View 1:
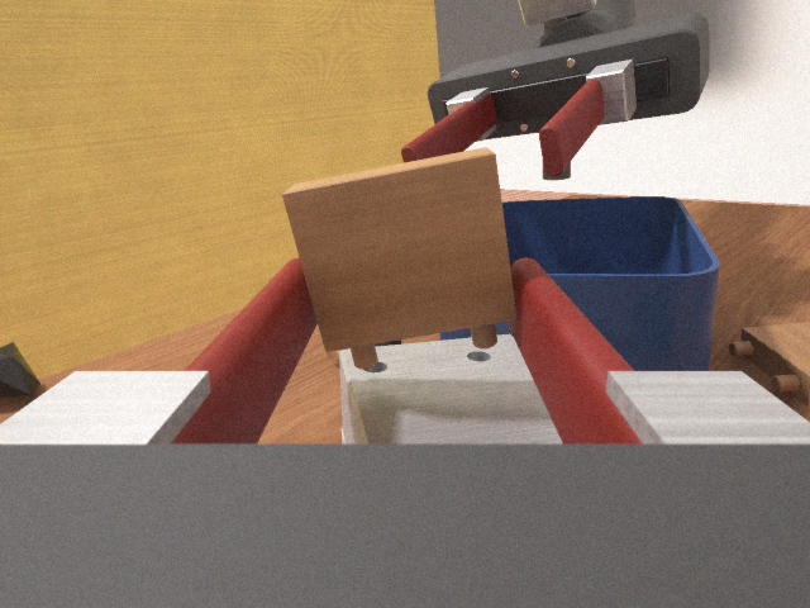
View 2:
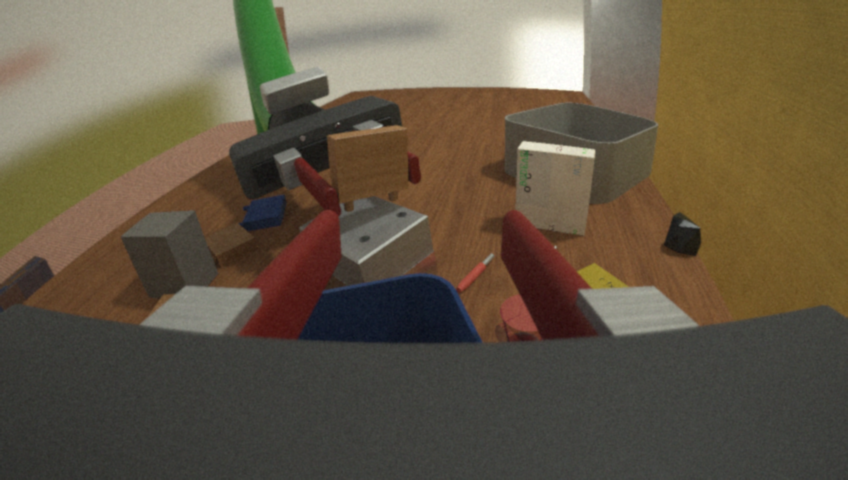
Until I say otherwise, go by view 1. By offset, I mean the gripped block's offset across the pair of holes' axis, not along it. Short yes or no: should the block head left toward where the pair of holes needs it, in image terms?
No
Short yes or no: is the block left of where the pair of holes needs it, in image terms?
Yes
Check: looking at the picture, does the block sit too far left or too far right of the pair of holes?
Too far left
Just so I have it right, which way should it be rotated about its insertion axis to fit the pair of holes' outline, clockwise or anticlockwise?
Anticlockwise
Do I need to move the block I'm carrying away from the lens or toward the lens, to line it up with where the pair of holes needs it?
I need to move it away from the lens.
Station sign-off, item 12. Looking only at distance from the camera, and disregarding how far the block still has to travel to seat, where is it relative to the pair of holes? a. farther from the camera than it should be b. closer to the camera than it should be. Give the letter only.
b
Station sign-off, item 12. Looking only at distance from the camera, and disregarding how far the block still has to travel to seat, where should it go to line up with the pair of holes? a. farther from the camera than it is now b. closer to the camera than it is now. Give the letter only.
a
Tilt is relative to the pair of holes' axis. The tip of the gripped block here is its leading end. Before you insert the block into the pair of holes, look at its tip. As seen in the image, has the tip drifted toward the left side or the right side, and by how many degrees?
The right side, 10.8 degrees
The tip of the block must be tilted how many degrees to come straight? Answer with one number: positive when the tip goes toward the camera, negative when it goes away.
+2.5°
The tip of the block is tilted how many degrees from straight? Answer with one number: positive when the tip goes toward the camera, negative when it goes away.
-2.5°
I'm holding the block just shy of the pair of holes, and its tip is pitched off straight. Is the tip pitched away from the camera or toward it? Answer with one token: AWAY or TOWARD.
AWAY
